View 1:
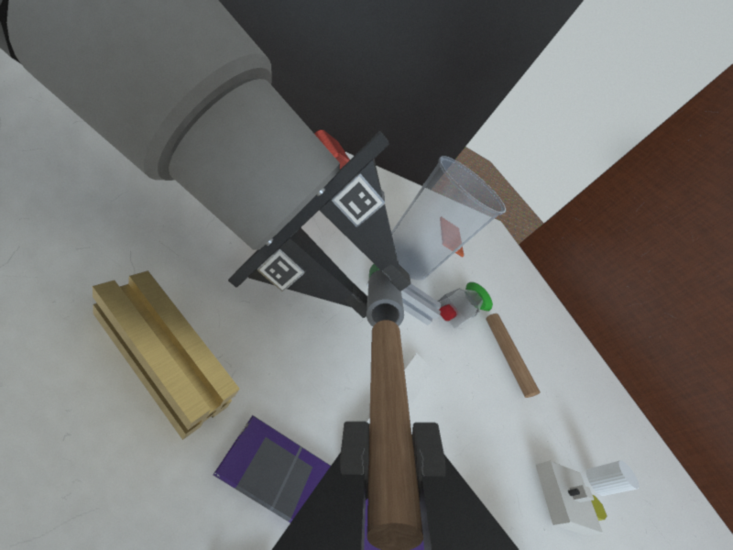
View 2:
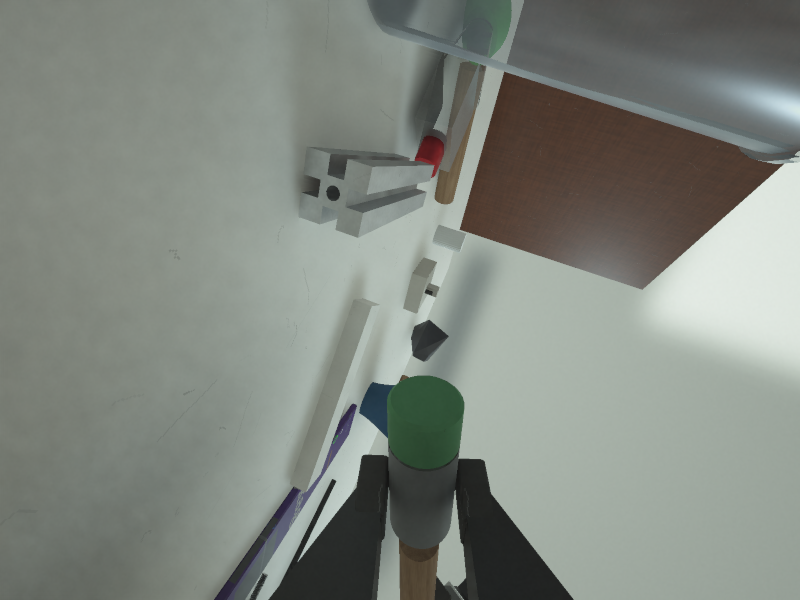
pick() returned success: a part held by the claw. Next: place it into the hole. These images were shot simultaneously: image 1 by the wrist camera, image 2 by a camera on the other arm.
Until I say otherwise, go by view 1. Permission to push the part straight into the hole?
Yes. It's lined up and straight, so slide it straight in.
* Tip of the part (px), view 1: (385, 332)
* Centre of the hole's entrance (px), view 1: (385, 315)
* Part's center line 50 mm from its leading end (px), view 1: (390, 433)
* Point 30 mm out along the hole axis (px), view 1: (386, 358)
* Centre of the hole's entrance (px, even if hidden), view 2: (420, 514)
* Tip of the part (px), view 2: (419, 538)
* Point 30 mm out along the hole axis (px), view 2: (418, 566)
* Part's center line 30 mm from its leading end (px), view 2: (417, 584)
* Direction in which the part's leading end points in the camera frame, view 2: [-0.01, -0.89, -0.46]
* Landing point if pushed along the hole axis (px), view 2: (420, 514)
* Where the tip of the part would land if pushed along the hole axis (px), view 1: (385, 315)
